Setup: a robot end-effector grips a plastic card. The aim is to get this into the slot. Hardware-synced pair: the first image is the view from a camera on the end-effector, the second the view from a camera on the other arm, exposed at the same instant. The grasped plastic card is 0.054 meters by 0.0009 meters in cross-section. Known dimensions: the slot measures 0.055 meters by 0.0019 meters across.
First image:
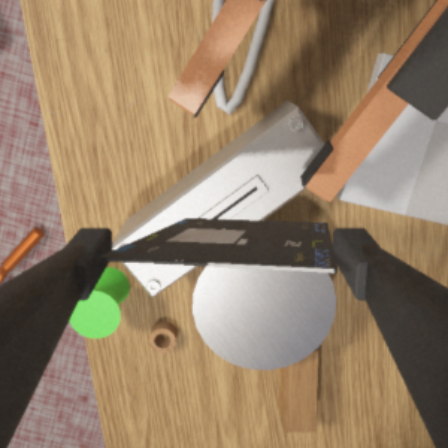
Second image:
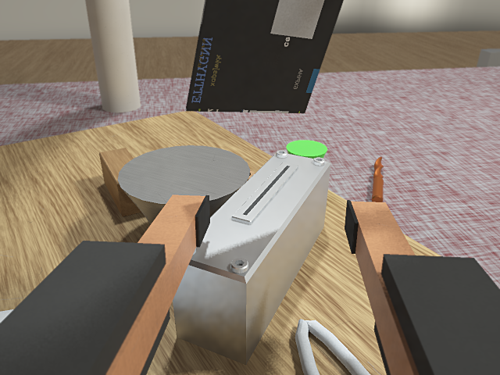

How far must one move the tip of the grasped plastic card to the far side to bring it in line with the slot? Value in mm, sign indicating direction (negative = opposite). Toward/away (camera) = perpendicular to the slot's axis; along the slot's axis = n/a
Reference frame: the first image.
13.7
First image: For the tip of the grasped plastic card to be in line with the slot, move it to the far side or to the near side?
far side
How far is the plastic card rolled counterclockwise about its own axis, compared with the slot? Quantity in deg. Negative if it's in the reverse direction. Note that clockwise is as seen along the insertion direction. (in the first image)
-37.0
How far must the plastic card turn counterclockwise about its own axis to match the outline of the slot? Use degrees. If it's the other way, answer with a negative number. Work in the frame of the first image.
37.0
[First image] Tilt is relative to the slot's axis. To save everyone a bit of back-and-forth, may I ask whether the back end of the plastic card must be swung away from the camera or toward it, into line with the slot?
Away
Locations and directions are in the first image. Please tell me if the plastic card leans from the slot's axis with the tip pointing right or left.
right
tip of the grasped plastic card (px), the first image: (255, 221)
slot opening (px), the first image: (210, 221)
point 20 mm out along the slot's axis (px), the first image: (208, 235)
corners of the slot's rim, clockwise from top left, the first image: (163, 253), (255, 186), (257, 189), (166, 256)
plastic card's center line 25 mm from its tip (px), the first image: (247, 229)
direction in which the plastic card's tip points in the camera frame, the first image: [0.17, -0.06, 0.98]
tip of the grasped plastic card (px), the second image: (249, 112)
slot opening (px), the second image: (268, 187)
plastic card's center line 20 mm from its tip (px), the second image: (262, 63)
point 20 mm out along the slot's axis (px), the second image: (270, 150)
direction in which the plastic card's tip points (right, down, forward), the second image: [-0.25, 0.81, 0.53]
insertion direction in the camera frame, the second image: [-0.01, 0.88, 0.48]
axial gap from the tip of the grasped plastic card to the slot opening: 46.0 mm
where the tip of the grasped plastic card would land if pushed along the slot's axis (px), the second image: (249, 210)
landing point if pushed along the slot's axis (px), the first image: (249, 192)
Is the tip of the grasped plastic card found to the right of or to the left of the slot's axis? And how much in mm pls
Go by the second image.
left, 9.1 mm
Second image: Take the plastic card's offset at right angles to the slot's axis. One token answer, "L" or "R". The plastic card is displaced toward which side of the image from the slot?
L
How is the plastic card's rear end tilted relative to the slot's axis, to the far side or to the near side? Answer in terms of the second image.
near side
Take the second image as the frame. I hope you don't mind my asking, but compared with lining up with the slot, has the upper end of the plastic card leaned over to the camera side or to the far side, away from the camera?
Camera side
